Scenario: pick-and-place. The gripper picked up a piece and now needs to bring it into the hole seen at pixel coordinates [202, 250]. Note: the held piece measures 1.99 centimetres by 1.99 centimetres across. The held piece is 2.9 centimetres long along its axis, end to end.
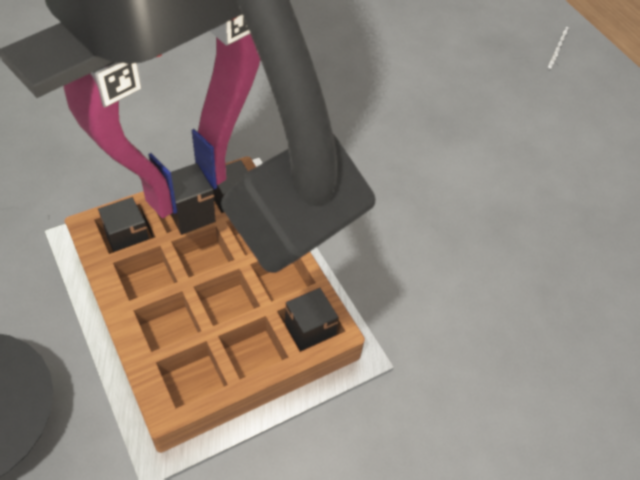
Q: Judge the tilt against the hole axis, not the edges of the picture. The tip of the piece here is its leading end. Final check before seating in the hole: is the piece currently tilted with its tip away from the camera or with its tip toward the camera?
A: It is tilted with its tip 2° away from the camera.
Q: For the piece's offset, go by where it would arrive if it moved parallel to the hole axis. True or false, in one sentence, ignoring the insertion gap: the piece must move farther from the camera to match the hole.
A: False, it must not move farther from the camera.
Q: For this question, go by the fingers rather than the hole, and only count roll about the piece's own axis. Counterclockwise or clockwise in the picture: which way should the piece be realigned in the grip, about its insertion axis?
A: counterclockwise
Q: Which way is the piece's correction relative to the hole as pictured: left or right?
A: Right
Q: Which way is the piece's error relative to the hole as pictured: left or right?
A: Left
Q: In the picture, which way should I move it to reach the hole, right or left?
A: right
